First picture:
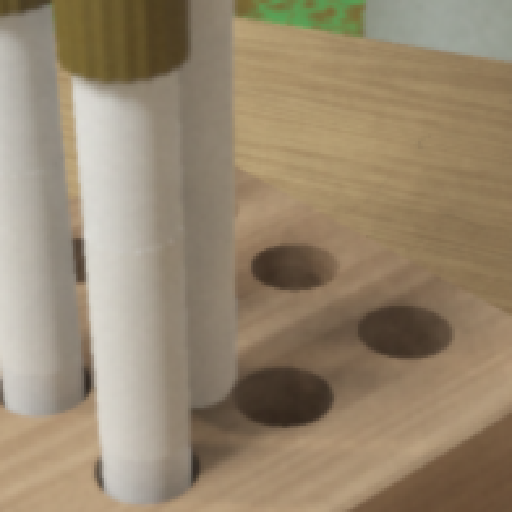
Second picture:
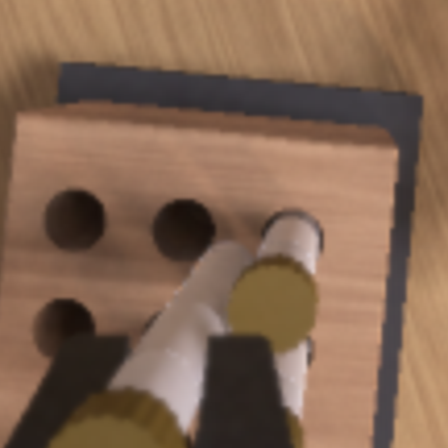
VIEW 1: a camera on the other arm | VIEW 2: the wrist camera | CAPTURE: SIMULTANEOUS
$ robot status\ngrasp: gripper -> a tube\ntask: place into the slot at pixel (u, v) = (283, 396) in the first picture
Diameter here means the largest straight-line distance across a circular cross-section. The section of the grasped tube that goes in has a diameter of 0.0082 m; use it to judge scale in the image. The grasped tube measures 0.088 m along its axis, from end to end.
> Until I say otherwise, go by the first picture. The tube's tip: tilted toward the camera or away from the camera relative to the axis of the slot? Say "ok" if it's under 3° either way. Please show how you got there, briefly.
If it were straight, the tube would be seen about 53° from end-on
It's seen about 53° from end-on
Its back end leans 53 - 53 = 0°
=> ok
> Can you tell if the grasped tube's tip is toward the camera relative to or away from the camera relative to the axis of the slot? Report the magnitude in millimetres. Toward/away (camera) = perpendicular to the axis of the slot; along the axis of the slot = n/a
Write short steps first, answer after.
Tip at (194, 384), slot at (283, 396)
Gap along the axis ≈ 2.7 mm
Pushed straight in, it lands at (195, 406)
Its miss has a component of 9.8 px toward the camera
Scale that way ≈ 6.16 px/mm
Offset = 9.8 / 6.16 = 1.6 mm
=> 1.6 mm toward
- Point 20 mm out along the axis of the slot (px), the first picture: (286, 221)
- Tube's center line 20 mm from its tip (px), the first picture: (189, 204)
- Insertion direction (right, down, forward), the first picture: [0.04, 0.81, 0.59]
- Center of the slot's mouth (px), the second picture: (183, 230)
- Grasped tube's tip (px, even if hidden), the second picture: (227, 266)
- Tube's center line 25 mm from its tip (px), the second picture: (207, 301)
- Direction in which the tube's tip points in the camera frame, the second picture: [0.00, 0.04, 1.00]
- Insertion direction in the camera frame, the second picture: [0.00, 0.04, 1.00]
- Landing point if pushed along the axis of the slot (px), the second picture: (229, 263)
